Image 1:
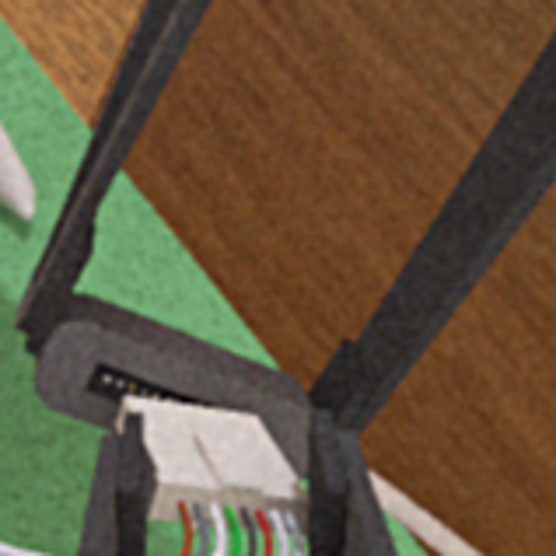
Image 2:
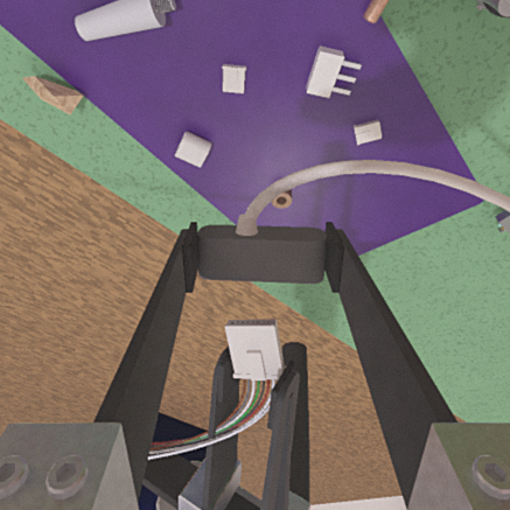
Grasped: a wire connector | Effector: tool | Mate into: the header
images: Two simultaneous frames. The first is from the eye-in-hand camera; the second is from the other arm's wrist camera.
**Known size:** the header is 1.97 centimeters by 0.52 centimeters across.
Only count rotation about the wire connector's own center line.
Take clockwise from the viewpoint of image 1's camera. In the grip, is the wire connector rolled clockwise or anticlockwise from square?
Clockwise

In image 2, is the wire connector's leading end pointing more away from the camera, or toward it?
Toward
